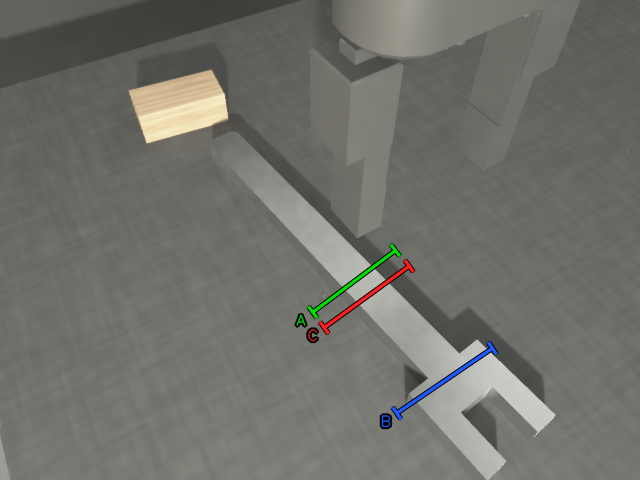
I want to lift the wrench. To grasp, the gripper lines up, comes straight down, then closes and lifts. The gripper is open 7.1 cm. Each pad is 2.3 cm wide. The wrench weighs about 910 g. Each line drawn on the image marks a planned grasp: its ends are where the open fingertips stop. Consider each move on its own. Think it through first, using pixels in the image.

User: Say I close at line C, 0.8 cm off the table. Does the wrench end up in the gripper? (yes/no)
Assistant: Open fingertips: (324, 327) and (409, 266)
Way in: clear.
The fingers overlap it by 0.7 cm from their tips.
Width at the pads: 2.4 cm
Once gripped, the pads press on it head-on.
Weight: about 910 g
Center of mass: (355, 281), 1.3 cm horizontally from the middle of where it's gripped
The pads can hold that.
Answer: yes

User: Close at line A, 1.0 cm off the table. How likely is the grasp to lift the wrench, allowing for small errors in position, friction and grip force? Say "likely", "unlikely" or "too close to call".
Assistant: Open fingertips: (312, 312) and (395, 250)
Way in: clear.
The fingers overlap it by 0.5 cm from their tips.
Width at the pads: 2.5 cm
Once gripped, the pads press on it head-on.
Weight: about 910 g
Center of mass: (355, 281), 0.1 cm horizontally from the middle of where it's gripped
The pads can hold that.
Answer: likely
